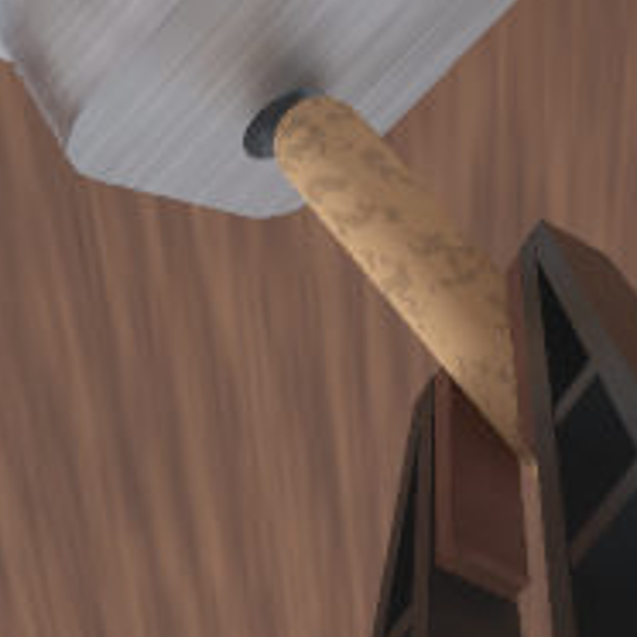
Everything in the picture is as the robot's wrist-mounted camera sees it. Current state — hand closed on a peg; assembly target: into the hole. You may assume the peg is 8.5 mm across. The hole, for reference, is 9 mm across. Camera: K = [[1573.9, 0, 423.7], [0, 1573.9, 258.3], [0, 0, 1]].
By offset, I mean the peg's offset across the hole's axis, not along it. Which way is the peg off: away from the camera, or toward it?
toward

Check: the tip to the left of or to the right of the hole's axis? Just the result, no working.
Right

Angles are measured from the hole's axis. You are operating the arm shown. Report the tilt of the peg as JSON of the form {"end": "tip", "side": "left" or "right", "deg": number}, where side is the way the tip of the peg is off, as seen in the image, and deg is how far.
{"end": "tip", "side": "left", "deg": 5}

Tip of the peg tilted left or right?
Left

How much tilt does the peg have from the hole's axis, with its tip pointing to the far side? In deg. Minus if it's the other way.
1

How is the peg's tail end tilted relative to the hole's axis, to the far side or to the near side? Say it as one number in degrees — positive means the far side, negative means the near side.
-1

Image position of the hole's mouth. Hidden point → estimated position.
(287, 124)

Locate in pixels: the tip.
(296, 114)

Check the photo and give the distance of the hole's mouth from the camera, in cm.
14.2 cm

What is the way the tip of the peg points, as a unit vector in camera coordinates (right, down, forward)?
[-0.59, -0.68, 0.43]

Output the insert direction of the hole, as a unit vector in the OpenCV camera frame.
[-0.52, -0.74, 0.42]

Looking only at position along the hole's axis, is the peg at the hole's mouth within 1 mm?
Yes

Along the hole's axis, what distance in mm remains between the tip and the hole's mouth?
0 mm

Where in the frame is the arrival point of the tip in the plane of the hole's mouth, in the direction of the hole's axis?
(295, 112)

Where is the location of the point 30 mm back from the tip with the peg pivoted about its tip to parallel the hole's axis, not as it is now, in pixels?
(476, 374)
